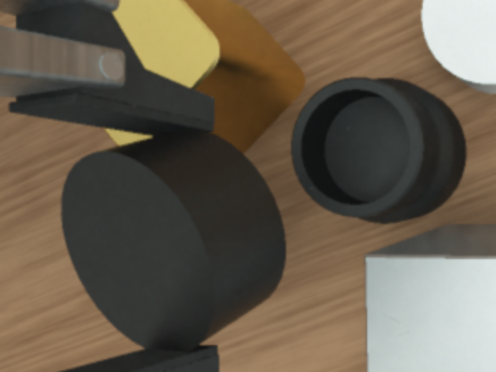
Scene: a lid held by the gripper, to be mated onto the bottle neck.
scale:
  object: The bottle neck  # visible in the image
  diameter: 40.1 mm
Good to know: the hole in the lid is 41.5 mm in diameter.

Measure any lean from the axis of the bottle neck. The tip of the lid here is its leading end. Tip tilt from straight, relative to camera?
15° toward the camera.
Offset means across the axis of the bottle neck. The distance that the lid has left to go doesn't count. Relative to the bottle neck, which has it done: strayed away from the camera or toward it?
away
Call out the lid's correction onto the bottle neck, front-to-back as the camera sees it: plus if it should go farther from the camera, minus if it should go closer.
-20.8 mm
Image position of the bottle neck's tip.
(354, 147)
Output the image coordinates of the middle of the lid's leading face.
(211, 222)
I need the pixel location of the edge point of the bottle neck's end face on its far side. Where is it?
(292, 148)
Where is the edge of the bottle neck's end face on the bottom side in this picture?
(355, 214)
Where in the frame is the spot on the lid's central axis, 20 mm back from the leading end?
(135, 256)
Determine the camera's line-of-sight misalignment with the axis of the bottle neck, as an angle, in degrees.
21 degrees
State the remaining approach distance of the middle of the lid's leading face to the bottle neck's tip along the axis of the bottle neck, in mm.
36.9 mm
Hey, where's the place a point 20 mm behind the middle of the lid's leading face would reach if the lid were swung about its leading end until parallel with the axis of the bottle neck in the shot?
(150, 229)
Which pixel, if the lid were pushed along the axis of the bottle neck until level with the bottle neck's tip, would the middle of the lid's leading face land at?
(287, 212)
